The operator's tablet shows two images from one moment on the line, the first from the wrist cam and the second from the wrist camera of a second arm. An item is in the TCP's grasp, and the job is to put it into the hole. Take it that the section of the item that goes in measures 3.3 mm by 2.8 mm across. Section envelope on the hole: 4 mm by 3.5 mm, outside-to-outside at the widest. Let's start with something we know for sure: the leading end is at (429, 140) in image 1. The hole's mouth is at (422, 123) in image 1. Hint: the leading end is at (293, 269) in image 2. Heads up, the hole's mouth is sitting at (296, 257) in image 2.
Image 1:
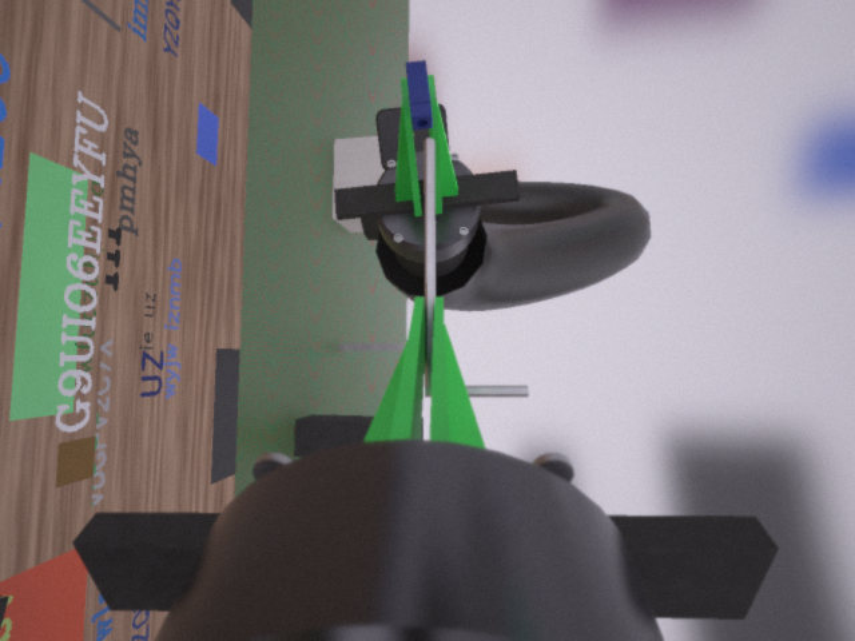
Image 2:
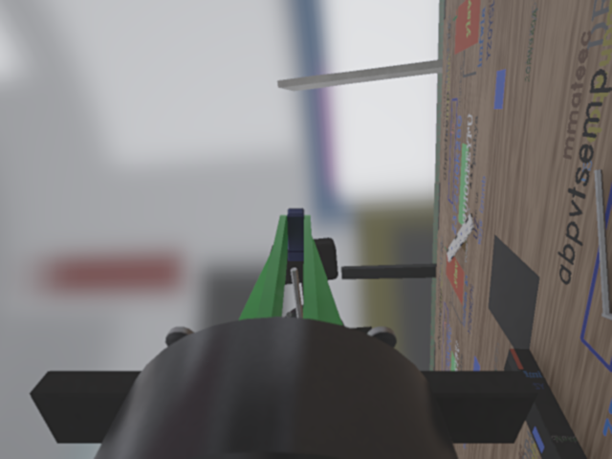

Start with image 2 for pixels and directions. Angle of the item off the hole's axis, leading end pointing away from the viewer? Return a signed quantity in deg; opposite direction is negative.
6
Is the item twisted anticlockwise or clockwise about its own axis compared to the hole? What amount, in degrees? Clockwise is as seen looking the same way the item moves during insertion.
Unclear from this view: probably between 35 degrees clockwise and 12 degrees anticlockwise. A closer look or another angle would help.
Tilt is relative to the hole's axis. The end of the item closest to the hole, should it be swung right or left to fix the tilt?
It should be swung right.
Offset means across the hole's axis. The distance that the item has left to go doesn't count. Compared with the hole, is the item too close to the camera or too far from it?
Too far
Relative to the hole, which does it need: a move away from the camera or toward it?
toward
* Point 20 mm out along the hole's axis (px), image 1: (427, 174)
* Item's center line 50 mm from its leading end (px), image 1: (430, 292)
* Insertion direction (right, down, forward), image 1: [-0.09, -0.95, 0.29]
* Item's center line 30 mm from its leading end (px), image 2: (300, 317)
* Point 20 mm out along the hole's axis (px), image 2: (297, 290)
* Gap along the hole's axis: 1.15 cm
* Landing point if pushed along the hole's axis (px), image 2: (293, 249)
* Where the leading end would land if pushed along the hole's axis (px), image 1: (426, 110)
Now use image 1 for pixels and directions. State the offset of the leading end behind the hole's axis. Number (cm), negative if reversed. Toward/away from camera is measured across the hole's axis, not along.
-0.56
